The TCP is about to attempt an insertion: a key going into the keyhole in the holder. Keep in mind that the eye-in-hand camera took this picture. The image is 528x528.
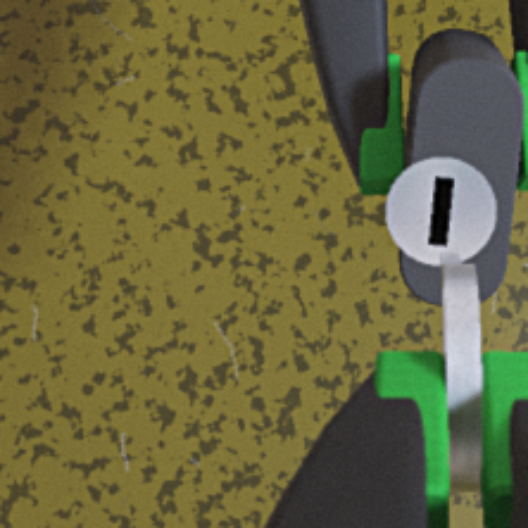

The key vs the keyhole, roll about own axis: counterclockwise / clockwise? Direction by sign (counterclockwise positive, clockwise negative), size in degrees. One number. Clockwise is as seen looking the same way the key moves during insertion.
6.2

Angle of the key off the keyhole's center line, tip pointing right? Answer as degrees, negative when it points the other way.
0.6

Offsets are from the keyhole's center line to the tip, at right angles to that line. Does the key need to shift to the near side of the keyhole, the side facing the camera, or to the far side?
near

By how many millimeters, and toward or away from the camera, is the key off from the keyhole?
4 mm away from the camera.

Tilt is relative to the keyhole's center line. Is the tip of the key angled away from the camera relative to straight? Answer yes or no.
yes

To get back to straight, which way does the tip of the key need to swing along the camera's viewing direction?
Toward the camera

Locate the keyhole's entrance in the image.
(441, 211)

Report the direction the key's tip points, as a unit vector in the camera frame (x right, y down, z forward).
[0.02, -0.08, 1.00]

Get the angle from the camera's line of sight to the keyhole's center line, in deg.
15.6

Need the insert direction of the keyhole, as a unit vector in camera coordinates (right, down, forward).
[0.01, -0.12, 0.99]

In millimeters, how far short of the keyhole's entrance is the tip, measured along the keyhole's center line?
11 mm

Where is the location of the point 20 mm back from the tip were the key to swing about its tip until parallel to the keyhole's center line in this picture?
(457, 321)

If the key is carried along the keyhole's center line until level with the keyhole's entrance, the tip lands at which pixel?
(446, 237)
